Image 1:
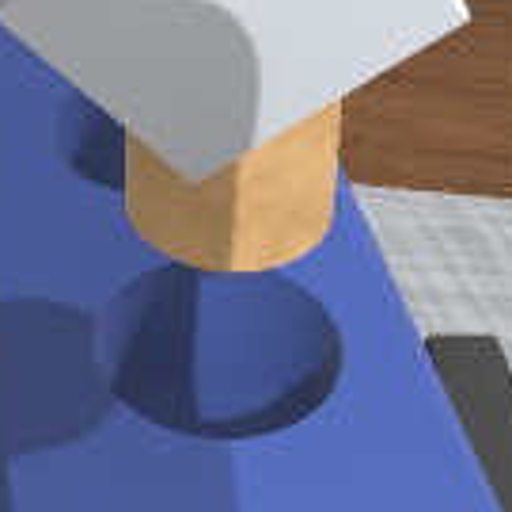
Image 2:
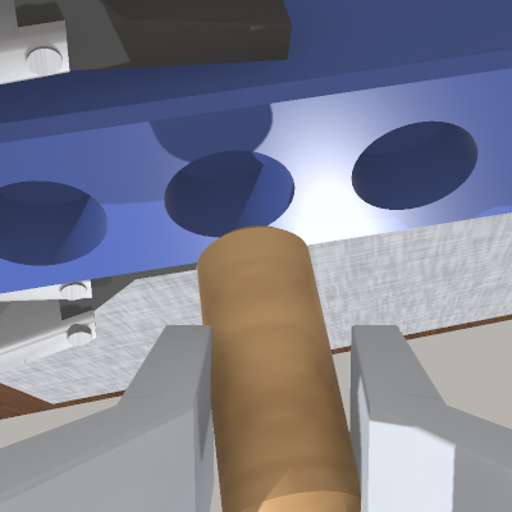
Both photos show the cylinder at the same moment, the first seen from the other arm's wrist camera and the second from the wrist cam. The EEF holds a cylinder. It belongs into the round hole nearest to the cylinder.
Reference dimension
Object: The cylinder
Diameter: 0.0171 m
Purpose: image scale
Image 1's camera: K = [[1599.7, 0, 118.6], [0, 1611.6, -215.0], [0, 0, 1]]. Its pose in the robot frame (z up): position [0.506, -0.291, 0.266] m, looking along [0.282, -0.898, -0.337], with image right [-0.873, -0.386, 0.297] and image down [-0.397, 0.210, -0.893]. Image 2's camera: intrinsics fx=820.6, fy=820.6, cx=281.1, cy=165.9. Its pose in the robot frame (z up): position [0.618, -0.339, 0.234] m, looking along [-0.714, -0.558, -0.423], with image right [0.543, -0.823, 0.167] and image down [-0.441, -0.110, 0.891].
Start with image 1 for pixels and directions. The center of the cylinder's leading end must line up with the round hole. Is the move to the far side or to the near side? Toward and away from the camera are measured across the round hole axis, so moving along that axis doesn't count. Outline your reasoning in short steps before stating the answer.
Image 1: tip at (227, 216), round hole at (218, 342)
Image 2: tip at (252, 254), round hole at (230, 196)
Let g be the gap along the axis, d the offset away from image 1's camera, and s the offset to the right in image 1
s ≈ 0.3 mm
In image 1 it looks 9.8 mm out along the axis: 0.73 g + 0.68 d = 9.8
In image 2 it looks 2.0 mm across the axis (right is positive): 0.97 d - 0.25 s = 2.0
Solving: g = 11.4 mm, d = 2.1 mm
Answer: near side
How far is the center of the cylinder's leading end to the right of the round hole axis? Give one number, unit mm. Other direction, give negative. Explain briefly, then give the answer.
Tip at (227, 216), round hole at (218, 342)
Gap along the axis ≈ 11.3 mm
Pushed straight in, it lands at (222, 324)
Its miss has a component of 4.0 px right
Scale that way ≈ 11.84 px/mm
Offset = 4.0 / 11.84 = 0.3 mm
Answer: 0.3
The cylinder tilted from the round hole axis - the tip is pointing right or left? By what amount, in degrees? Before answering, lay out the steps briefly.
Tip at (227, 216)
10 mm back along its center line: (232, 115)
If it were straight, that would be at (232, 115)
The difference has a component of 0.0 px left
At about 12.55 px/mm, that's 0.0 / 12.55 = 0.0 mm
Its back end leans asin(0.0 / 10) = 0° that way
Answer: 0°
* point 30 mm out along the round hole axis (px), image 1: (231, 36)
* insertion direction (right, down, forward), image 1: [-0.01, 0.91, 0.40]
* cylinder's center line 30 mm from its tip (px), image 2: (283, 443)
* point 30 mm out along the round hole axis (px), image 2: (255, 363)
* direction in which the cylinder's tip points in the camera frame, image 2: [-0.15, -0.73, 0.67]
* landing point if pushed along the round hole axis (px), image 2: (242, 198)
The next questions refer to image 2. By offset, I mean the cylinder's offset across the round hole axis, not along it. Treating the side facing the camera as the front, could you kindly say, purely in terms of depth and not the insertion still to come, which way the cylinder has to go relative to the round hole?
Toward the front
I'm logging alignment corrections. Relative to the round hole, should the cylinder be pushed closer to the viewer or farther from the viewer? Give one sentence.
It should be pushed closer to the viewer.
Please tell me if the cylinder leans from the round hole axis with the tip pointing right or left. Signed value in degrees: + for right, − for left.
0
